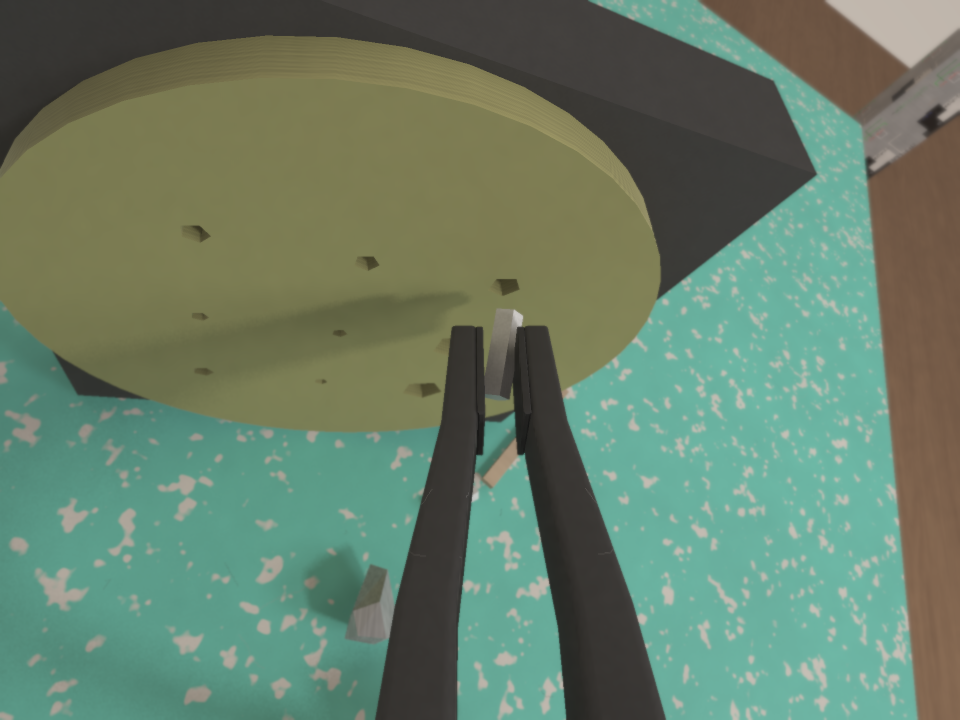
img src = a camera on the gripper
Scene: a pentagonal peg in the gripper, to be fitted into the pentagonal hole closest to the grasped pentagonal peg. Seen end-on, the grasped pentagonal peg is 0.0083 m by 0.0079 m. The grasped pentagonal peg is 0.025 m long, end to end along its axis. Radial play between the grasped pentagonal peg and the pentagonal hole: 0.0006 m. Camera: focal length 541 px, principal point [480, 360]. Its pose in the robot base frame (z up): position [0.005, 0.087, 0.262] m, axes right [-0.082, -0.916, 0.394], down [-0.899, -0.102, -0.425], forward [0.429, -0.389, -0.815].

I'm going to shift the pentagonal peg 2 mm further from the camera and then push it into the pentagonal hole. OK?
No. Tilt the pentagonal peg's back end 16 degrees to the right and 10 degrees nearer to the camera, pivoting on its tip. Twist it 22 degrees clockwise, as seen from its back end. Then make that move, and slide it straight in.

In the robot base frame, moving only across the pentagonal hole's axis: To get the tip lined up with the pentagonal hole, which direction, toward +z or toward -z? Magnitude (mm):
-z, 2 mm

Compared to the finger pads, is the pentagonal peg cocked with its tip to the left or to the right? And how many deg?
right, 10 degrees

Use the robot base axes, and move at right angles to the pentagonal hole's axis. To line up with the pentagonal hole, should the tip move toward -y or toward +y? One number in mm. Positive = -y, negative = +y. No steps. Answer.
+1

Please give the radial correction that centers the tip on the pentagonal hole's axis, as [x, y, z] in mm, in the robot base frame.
[0.0, -0.9, -1.9]

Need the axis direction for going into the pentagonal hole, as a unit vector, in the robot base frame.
[1.00, 0.00, 0.00]

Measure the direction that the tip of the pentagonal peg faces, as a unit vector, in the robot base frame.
[0.95, -0.15, 0.28]
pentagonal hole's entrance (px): [504, 286]
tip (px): [508, 313]
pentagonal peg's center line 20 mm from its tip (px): [496, 380]
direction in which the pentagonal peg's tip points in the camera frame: [0.17, -0.96, 0.23]
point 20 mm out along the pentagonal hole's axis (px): [511, 346]
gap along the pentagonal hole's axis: 10 mm
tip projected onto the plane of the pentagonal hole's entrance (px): [504, 282]
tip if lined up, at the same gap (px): [508, 317]
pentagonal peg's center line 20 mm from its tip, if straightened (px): [515, 377]
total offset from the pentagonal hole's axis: 2 mm
